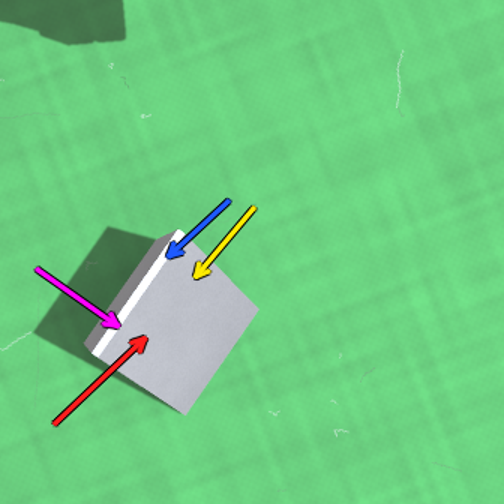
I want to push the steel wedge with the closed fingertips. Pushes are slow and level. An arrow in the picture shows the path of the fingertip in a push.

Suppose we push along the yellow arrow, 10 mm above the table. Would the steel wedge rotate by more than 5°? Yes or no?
No
